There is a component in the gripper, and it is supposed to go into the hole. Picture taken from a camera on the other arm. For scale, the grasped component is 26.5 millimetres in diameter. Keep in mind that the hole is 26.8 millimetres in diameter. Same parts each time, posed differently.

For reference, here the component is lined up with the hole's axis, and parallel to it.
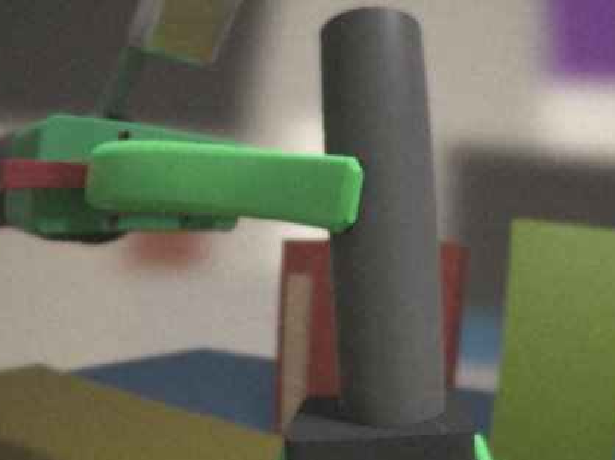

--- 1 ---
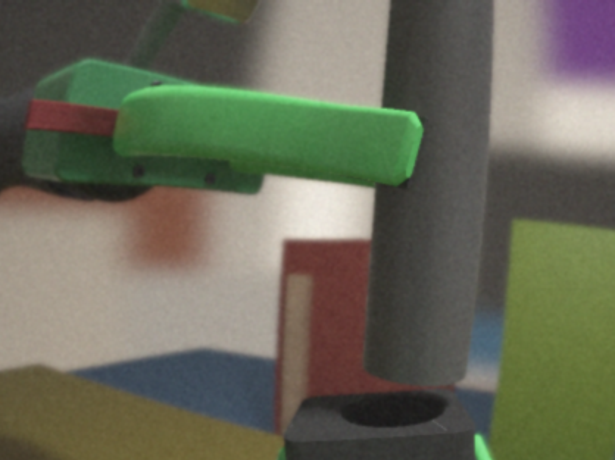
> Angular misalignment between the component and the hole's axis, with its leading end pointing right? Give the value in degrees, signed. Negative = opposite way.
-8
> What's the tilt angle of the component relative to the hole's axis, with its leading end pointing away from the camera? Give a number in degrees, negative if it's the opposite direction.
5
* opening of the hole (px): (392, 409)
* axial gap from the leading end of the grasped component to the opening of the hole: 9.9 mm

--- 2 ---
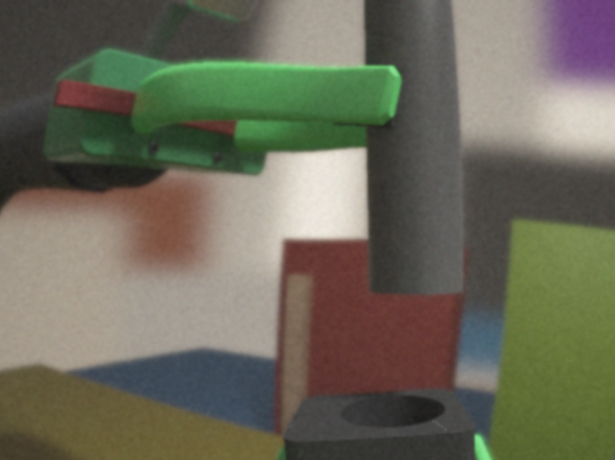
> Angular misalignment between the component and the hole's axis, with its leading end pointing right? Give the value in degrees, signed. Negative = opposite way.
-2
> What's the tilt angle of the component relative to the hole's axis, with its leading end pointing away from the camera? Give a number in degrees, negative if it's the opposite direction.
2
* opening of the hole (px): (392, 409)
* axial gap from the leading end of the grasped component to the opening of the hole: 29.1 mm

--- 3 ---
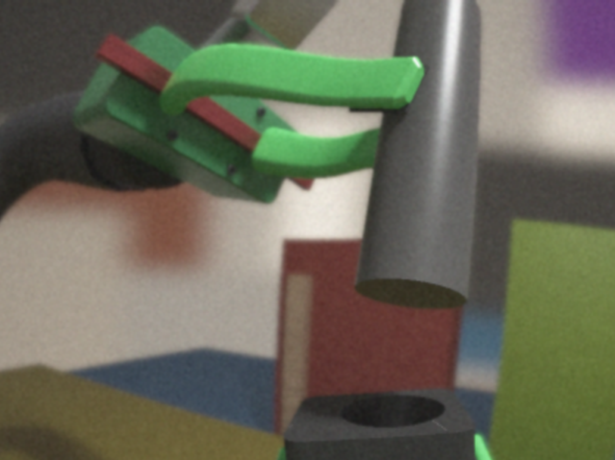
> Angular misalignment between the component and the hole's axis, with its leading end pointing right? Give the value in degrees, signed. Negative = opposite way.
-10
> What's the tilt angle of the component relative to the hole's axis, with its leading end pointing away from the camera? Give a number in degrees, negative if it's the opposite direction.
-17
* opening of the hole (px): (392, 409)
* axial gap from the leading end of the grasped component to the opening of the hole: 28.7 mm

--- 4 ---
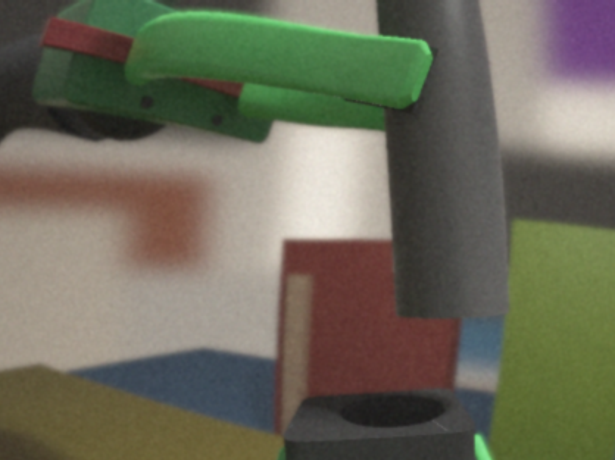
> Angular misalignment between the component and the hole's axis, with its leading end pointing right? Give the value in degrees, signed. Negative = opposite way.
0
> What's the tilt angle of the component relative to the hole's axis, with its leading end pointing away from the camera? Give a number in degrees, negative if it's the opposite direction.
0
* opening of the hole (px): (392, 409)
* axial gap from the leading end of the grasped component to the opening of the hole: 24.3 mm

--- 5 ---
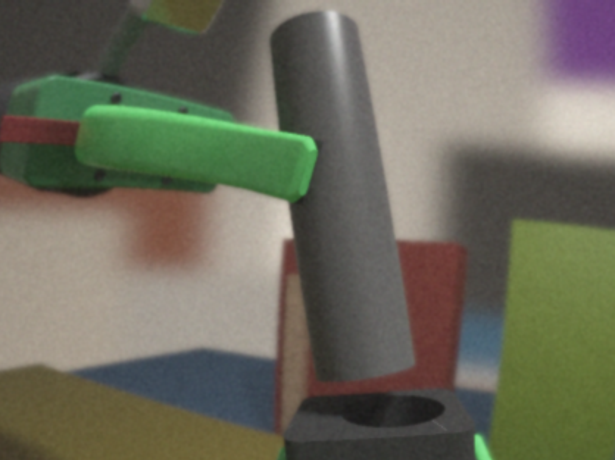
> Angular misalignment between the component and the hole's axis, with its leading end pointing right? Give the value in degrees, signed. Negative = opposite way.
6
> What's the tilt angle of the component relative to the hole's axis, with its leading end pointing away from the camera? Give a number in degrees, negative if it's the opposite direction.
-4
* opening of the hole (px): (392, 409)
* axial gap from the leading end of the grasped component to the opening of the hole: 9.1 mm

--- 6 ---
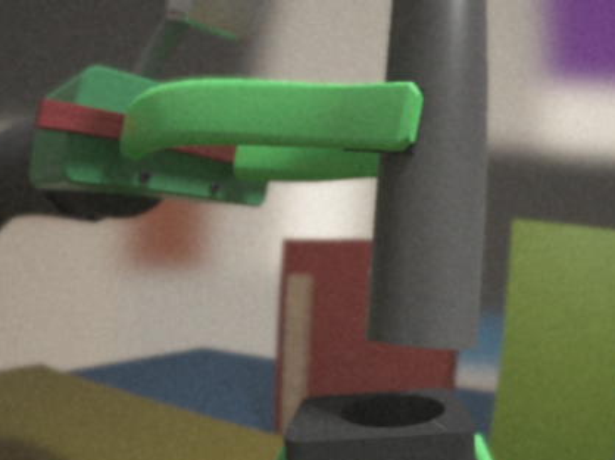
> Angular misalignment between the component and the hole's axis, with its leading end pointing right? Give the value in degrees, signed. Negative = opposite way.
-7
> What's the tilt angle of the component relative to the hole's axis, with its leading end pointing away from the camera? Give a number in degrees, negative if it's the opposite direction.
-4
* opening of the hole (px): (392, 409)
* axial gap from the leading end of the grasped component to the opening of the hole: 17.3 mm

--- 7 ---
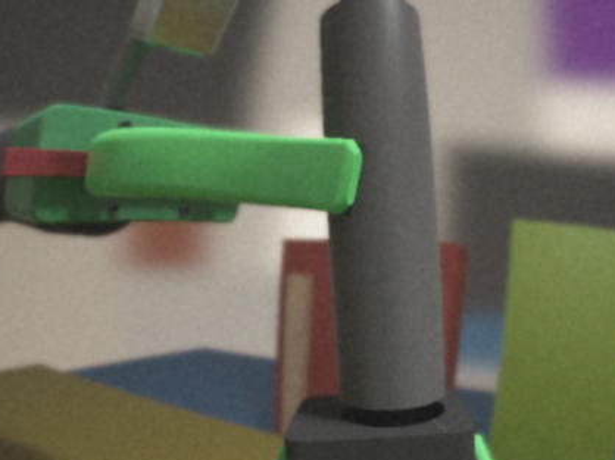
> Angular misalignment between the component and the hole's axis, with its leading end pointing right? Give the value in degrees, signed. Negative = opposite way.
0
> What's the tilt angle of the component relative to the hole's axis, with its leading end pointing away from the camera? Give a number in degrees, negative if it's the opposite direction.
0
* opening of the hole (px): (392, 409)
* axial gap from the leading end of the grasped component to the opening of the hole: 4.2 mm
